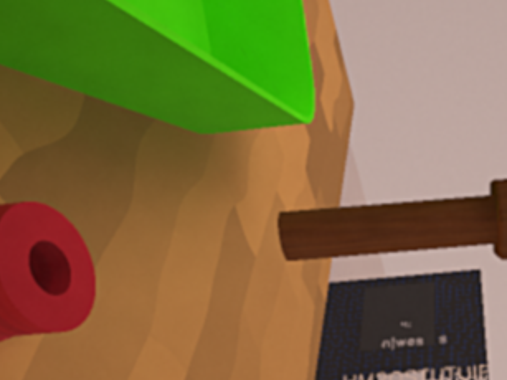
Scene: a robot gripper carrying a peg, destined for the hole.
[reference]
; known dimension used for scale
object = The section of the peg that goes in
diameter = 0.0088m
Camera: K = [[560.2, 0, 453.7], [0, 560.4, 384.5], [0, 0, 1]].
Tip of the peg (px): (284, 236)
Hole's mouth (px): (51, 268)
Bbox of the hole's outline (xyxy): [28, 240, 71, 295]
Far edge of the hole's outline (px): (70, 266)
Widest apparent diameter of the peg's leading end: 50 px
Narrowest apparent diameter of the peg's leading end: 11 px
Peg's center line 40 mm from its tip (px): (501, 219)
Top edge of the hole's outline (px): (43, 240)
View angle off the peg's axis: 76.9°
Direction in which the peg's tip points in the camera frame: [-1.00, 0.09, -0.03]
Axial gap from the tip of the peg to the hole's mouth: 45.2 mm
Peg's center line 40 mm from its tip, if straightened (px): (503, 216)
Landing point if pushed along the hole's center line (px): (50, 258)

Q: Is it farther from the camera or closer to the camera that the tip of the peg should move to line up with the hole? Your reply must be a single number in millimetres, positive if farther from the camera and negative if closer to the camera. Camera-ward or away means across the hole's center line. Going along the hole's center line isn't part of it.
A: -0.7

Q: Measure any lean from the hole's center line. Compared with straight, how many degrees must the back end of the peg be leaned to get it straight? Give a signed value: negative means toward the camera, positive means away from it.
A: -5.6°

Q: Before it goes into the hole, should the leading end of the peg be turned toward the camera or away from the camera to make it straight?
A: away
